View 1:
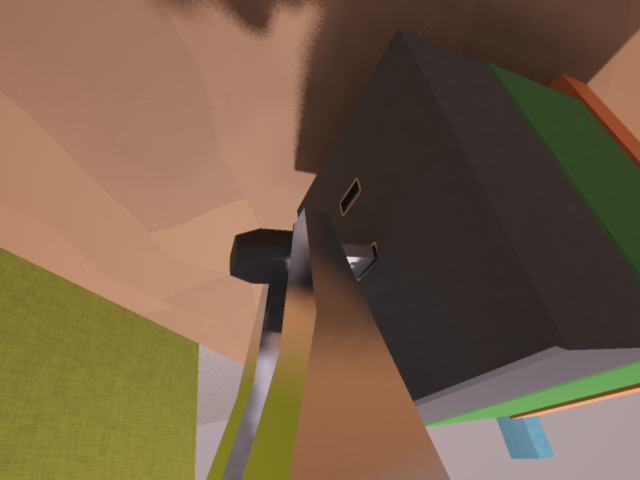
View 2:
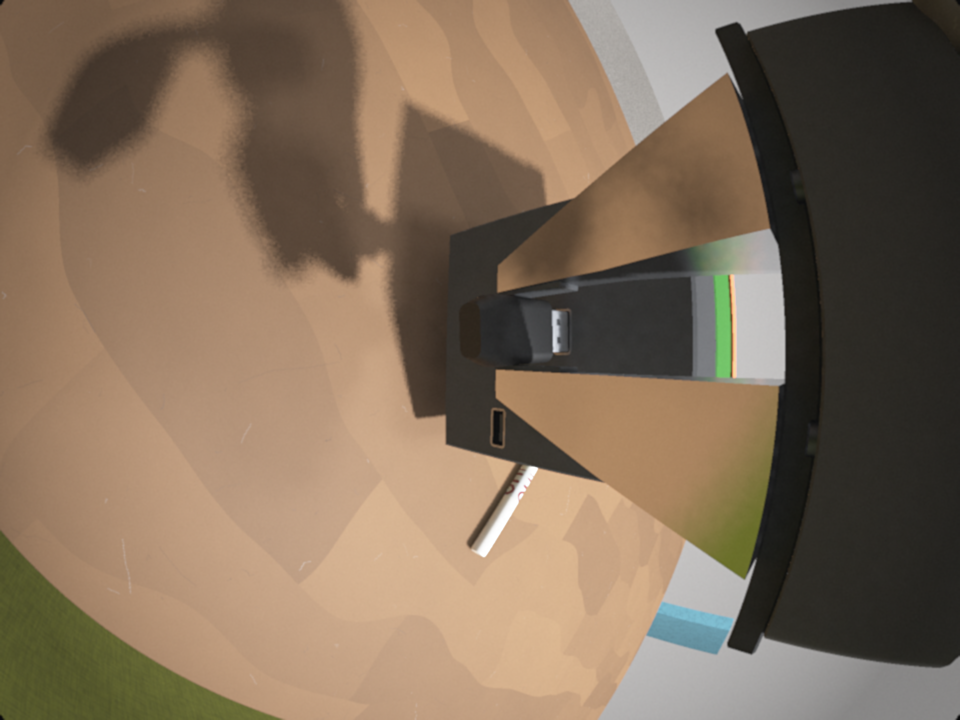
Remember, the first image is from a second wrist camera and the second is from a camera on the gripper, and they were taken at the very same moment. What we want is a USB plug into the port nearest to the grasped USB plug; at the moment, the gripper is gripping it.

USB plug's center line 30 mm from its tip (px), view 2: (496, 330)
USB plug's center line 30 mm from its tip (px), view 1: (267, 257)
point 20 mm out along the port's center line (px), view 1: (305, 256)

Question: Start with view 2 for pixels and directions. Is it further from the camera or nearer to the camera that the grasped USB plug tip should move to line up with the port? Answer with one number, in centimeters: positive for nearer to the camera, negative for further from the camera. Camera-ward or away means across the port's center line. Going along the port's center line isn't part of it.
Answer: 0.0
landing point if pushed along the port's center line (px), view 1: (366, 262)
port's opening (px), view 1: (366, 262)
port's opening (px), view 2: (562, 331)

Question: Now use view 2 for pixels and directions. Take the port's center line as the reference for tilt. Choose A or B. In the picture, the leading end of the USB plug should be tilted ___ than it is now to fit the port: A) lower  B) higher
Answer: A
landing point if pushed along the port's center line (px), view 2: (562, 331)
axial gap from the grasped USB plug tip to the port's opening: 0.1 cm
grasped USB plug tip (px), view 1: (364, 262)
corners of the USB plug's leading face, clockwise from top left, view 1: (371, 245), (375, 258), (358, 278), (355, 265)
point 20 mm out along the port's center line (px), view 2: (522, 326)

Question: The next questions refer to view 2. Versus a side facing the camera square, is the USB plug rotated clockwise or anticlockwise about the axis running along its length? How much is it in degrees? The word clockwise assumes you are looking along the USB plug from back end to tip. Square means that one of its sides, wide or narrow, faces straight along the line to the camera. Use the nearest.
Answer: anticlockwise, 3°
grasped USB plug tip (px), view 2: (562, 331)
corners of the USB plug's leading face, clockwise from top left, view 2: (555, 312), (567, 311), (568, 351), (556, 351)
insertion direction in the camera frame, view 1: [0.91, 0.10, 0.40]
